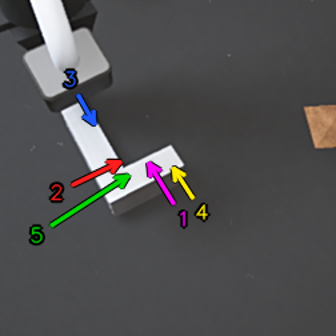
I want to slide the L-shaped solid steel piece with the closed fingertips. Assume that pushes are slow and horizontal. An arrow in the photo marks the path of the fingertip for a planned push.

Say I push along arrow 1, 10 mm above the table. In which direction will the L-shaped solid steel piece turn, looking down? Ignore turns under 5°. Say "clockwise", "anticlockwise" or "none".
anticlockwise
